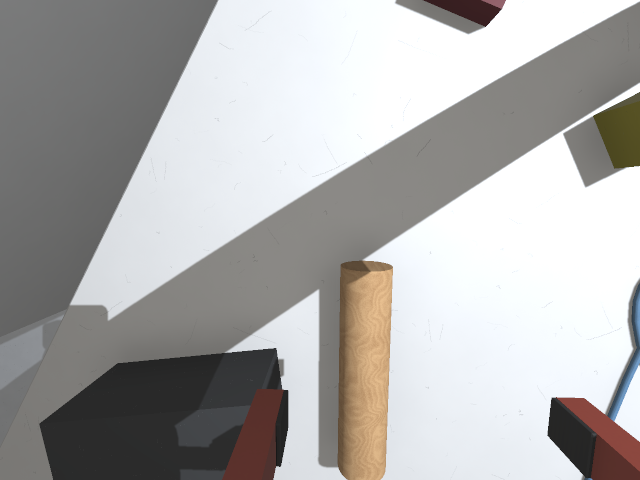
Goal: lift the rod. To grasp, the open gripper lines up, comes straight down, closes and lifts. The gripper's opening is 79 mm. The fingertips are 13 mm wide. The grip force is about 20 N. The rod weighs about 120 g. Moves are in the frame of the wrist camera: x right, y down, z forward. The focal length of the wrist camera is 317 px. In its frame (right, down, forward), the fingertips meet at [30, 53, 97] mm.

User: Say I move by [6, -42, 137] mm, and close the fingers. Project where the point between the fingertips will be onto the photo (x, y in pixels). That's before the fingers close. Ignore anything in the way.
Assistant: [368, 254]

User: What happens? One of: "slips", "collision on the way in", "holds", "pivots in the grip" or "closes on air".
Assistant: closes on air

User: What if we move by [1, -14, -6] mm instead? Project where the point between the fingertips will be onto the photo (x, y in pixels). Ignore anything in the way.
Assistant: [425, 373]

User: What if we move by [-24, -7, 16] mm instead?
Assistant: [336, 367]

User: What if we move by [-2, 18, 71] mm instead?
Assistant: [372, 373]

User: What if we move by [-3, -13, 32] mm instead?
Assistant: [386, 338]
